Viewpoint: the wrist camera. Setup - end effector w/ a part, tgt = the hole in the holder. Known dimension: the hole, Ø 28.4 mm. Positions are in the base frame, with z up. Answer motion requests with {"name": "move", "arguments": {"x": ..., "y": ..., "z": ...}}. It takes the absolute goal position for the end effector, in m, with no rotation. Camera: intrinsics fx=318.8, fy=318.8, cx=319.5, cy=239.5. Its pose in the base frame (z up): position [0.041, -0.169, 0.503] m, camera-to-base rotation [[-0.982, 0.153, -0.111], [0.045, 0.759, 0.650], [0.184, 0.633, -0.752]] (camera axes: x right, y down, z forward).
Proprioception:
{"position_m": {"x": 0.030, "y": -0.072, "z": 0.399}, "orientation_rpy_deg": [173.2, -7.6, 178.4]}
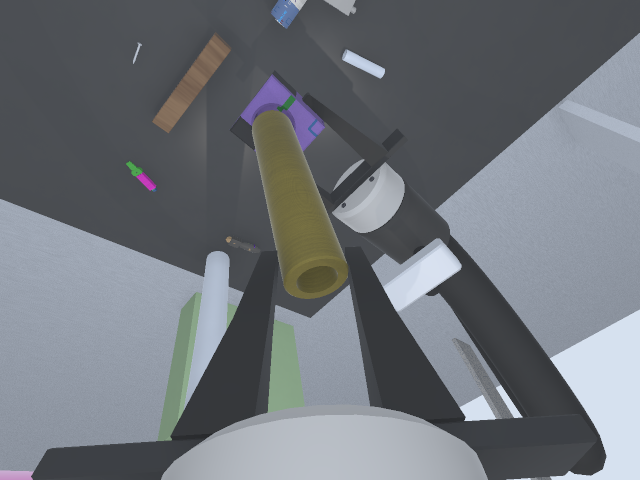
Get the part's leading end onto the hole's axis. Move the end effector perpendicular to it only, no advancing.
{"name": "move", "arguments": {"x": 0.030, "y": -0.072, "z": 0.399}}

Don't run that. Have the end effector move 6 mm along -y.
{"name": "move", "arguments": {"x": 0.030, "y": -0.078, "z": 0.399}}
